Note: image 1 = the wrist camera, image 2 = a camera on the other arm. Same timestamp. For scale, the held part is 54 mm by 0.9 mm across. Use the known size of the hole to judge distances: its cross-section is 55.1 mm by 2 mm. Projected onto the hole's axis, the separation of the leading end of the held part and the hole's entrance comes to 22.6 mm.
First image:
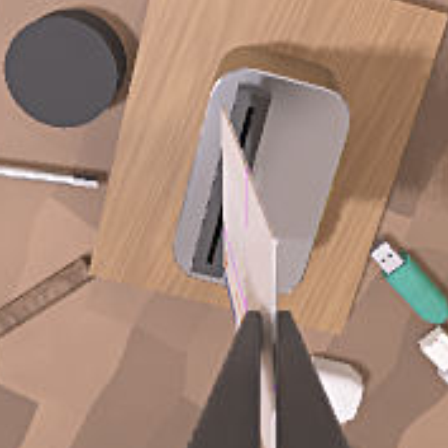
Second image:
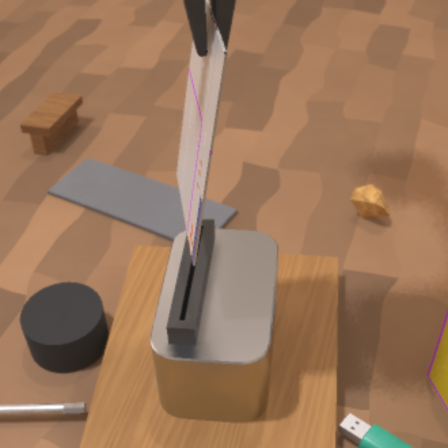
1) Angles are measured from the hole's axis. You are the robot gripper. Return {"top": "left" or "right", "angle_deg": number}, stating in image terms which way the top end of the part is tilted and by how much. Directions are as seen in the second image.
{"top": "right", "angle_deg": 9.0}
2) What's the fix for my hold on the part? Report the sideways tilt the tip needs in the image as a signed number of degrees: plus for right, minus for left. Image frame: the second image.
9.0°
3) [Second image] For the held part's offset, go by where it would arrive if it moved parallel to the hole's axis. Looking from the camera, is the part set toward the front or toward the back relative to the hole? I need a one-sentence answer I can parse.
It is set toward the back.
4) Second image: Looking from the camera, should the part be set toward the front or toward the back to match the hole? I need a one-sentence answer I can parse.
It should be set toward the front.
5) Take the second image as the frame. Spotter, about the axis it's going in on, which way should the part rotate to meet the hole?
Clockwise
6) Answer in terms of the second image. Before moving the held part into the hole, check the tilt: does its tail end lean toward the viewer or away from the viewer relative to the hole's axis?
toward
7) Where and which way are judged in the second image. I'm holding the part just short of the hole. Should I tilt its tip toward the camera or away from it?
Toward the camera.
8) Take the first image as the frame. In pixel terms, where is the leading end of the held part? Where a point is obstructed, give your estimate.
[224, 194]
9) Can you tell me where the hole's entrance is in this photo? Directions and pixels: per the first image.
[229, 188]
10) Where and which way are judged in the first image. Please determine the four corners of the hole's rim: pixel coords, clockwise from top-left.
[248, 108], [254, 109], [212, 263], [206, 262]
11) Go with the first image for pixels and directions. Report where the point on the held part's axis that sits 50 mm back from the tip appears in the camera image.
[248, 276]
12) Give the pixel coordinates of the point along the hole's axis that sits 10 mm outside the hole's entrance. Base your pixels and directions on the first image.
[228, 199]
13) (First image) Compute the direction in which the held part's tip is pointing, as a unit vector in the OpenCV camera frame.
[-0.16, -0.34, 0.92]
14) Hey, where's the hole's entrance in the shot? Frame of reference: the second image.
[192, 269]
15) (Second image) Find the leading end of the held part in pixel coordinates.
[185, 216]
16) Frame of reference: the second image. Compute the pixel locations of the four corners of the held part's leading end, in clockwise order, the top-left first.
[176, 176], [179, 176], [194, 262], [192, 263]
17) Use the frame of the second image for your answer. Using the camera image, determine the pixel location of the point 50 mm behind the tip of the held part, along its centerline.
[199, 108]
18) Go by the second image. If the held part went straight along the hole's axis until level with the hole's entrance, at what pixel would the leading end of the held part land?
[188, 259]
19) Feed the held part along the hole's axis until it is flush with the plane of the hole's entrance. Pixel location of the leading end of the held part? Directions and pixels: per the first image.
[227, 169]
